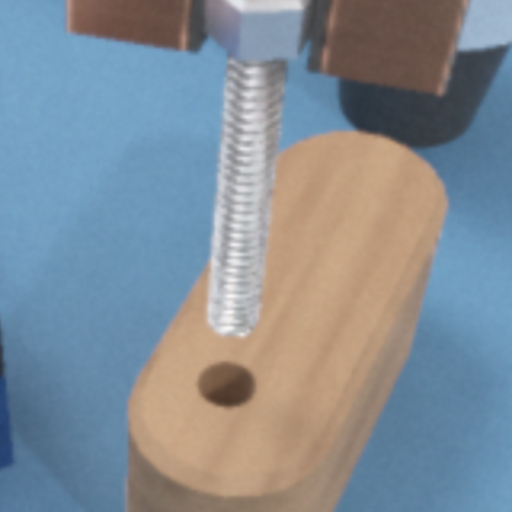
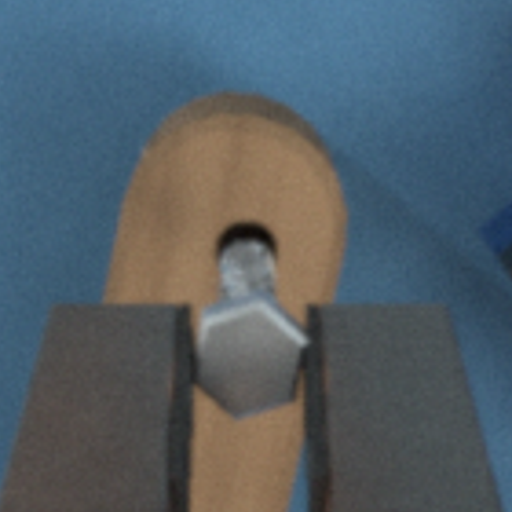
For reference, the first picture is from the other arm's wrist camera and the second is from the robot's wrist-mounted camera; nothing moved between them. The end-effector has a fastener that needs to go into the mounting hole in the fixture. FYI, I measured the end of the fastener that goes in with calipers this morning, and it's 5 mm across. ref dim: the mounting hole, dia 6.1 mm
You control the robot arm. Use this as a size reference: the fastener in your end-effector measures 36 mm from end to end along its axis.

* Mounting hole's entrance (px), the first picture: (226, 384)
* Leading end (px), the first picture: (232, 319)
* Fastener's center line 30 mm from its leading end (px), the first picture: (258, 47)
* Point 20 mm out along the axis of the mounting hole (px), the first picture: (242, 237)
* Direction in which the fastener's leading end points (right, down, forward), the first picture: [-0.02, 0.53, 0.85]
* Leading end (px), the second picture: (246, 267)
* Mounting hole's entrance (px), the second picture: (246, 252)
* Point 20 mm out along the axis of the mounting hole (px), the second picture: (246, 294)
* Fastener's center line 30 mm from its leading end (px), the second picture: (248, 342)
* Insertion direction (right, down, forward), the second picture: [0.00, -0.11, 0.99]
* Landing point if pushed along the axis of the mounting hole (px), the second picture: (246, 248)
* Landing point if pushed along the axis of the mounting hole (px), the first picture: (225, 387)

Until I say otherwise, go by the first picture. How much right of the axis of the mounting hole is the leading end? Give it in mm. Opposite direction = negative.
0

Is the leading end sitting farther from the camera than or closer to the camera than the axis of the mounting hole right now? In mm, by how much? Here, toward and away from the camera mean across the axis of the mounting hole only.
0 mm

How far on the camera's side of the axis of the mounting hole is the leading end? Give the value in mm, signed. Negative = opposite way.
0
